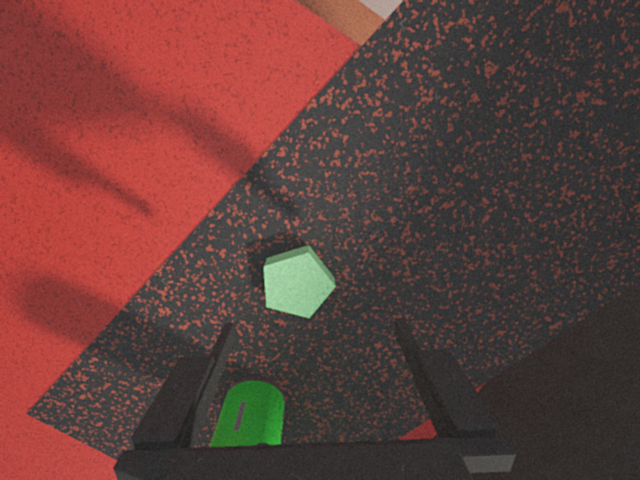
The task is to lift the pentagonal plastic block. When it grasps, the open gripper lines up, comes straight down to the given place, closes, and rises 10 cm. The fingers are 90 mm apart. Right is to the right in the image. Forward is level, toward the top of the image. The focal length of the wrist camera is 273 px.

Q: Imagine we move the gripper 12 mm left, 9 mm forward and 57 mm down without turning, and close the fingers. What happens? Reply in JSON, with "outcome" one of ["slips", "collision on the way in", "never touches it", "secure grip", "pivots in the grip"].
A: {"outcome": "secure grip"}

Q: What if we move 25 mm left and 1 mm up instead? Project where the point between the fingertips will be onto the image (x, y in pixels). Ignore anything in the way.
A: (270, 328)

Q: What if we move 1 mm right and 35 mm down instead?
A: (316, 294)

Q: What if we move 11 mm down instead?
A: (315, 315)

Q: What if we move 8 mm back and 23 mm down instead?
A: (314, 315)

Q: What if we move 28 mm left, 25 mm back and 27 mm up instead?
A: (261, 402)

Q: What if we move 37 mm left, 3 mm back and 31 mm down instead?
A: (259, 302)

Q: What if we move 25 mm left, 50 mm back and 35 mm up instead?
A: (266, 453)
